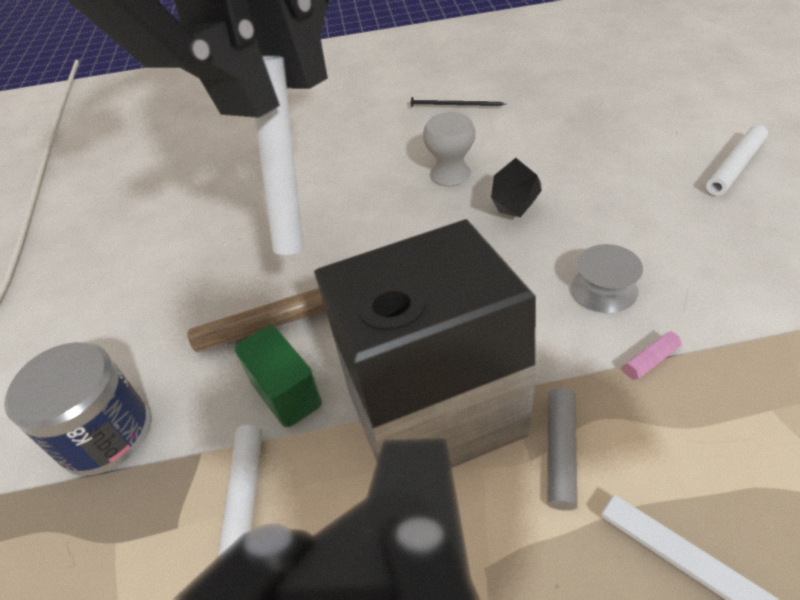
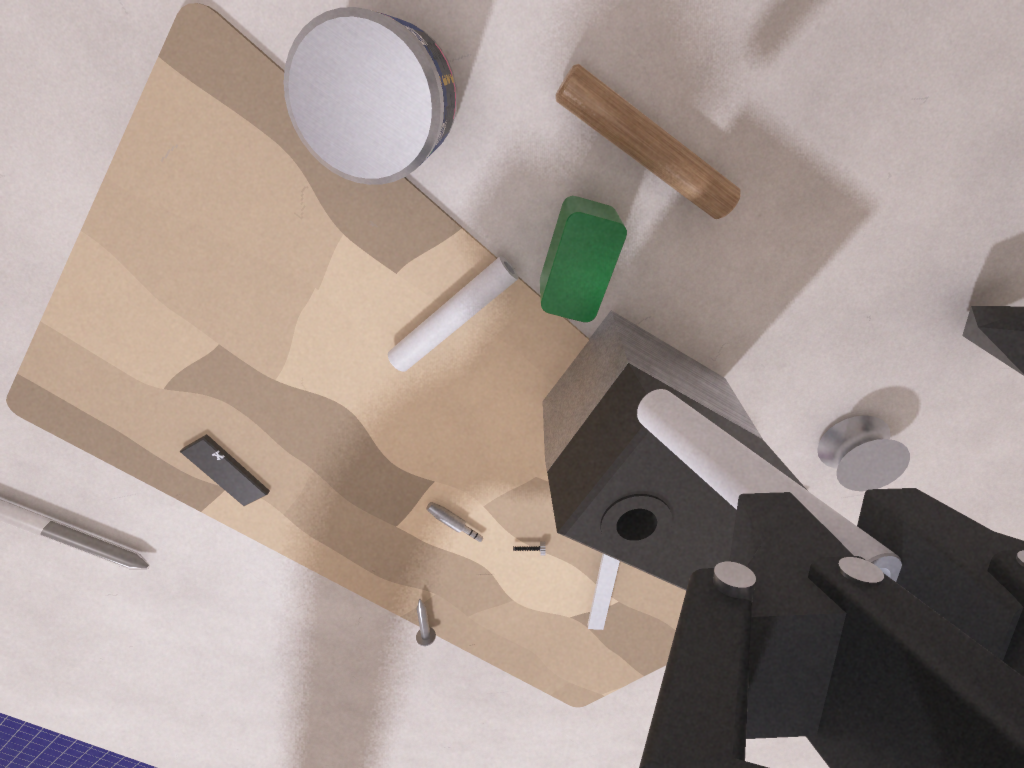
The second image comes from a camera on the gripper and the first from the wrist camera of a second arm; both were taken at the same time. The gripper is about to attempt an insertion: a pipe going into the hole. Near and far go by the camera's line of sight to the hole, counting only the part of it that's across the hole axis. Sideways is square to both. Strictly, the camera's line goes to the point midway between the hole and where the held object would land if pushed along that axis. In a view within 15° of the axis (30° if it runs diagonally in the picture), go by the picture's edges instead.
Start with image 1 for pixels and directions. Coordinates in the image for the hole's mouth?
[391, 303]
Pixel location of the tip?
[288, 248]
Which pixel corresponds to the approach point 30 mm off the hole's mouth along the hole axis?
[376, 225]
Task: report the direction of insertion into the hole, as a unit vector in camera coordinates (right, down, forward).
[0.14, 0.74, 0.65]
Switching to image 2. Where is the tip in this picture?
[656, 408]
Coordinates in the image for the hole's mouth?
[636, 524]
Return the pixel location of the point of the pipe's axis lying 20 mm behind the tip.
[703, 446]
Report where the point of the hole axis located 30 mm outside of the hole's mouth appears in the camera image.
[666, 606]
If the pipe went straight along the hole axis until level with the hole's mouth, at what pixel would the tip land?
[648, 395]
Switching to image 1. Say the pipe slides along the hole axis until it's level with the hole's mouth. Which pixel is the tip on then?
[293, 265]
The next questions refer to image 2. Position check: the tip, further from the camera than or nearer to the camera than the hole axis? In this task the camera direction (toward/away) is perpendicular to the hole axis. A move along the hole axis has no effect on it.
Nearer
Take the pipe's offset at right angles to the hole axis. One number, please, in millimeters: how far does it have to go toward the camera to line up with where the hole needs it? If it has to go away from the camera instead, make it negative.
-40 mm
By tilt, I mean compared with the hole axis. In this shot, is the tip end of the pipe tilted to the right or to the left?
It's tilted to the left.
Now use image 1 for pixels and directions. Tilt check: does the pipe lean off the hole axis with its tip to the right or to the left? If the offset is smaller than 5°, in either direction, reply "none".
Left
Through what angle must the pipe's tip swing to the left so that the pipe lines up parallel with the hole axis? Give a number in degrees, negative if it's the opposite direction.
-9
